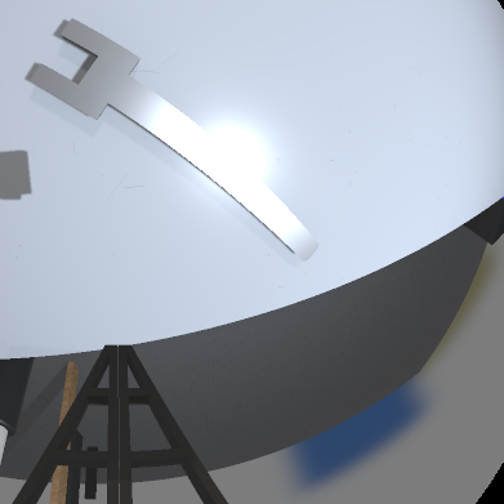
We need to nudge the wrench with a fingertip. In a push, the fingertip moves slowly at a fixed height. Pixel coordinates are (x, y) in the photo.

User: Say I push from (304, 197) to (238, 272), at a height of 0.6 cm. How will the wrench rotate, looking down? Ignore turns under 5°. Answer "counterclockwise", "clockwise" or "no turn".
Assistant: clockwise
